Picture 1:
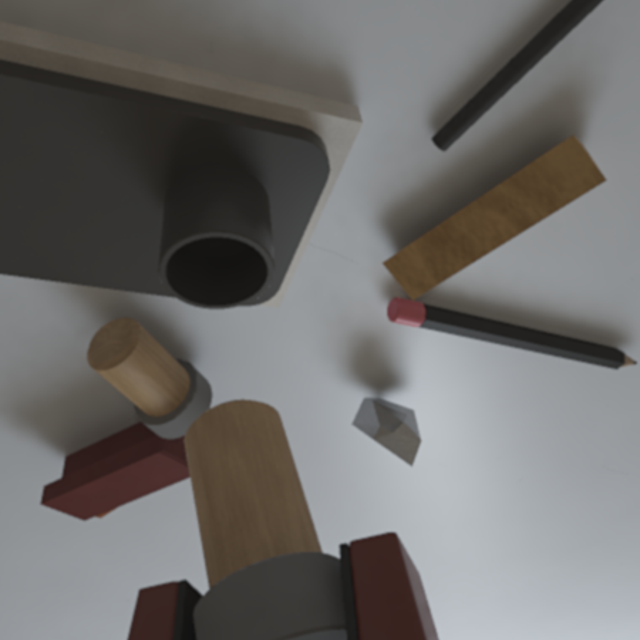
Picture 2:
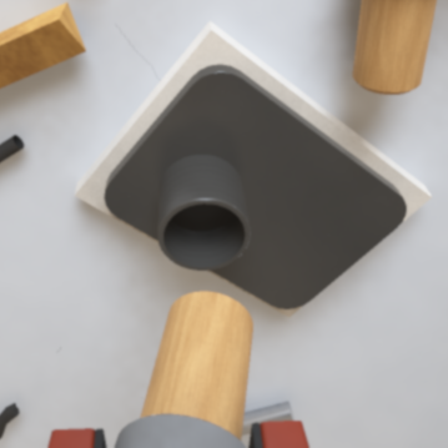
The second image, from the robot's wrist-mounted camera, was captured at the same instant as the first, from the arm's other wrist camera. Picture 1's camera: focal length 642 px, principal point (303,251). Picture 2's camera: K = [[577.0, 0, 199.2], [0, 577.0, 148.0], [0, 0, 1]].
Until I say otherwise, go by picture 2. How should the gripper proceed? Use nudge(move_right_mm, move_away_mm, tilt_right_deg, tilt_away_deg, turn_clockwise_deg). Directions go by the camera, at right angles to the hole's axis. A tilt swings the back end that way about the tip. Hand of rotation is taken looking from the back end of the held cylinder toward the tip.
nudge(-0.2, 7.0, 12, 0, 0)
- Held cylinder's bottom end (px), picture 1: (232,425)
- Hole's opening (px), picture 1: (217,273)
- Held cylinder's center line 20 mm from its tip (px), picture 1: (252,508)
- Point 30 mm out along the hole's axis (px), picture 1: (216,372)
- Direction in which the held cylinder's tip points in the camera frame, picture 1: [-0.28, -0.62, 0.73]
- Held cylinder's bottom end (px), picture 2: (211,316)
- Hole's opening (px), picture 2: (204,236)
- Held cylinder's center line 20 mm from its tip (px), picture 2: (198,385)
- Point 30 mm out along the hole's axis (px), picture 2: (210,308)
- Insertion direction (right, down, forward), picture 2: [-0.05, -0.51, 0.86]
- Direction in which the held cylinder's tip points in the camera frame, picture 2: [0.16, -0.52, 0.84]
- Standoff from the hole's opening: 40 mm
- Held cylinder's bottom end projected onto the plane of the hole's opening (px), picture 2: (203,219)
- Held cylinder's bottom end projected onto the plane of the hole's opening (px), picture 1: (230,289)

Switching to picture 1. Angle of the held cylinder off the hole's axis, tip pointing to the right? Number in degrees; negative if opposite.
-10
